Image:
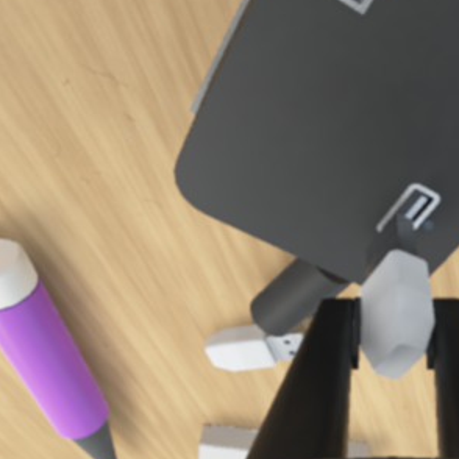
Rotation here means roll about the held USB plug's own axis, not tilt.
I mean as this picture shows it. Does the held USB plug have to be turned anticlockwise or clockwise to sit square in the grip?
anticlockwise
